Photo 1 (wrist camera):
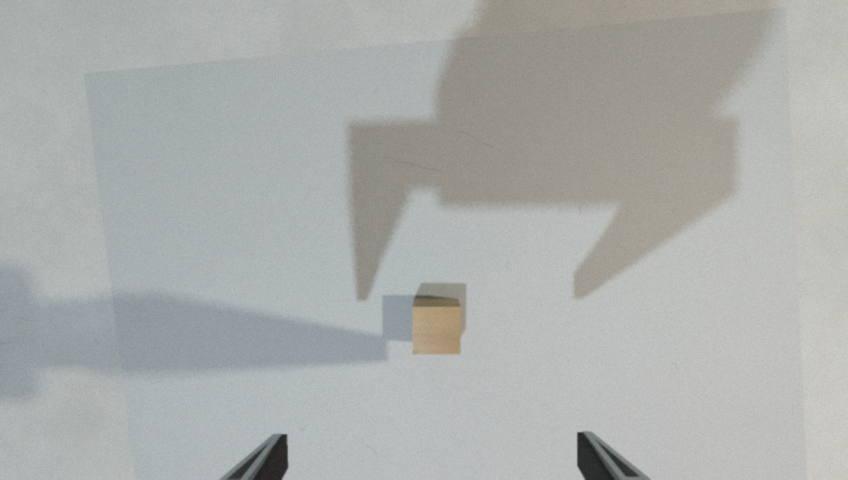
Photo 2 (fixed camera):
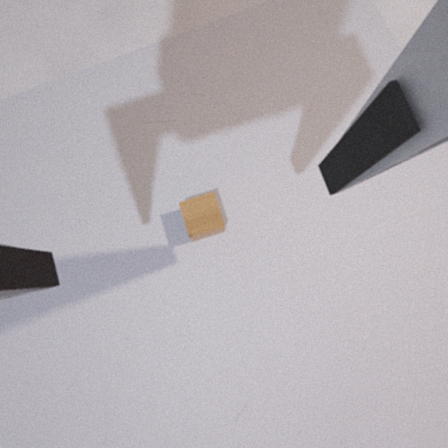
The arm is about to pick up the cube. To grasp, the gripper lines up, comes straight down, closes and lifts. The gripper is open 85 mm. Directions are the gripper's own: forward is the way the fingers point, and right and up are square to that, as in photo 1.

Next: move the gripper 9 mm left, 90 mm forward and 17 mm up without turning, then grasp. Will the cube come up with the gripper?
Yes.
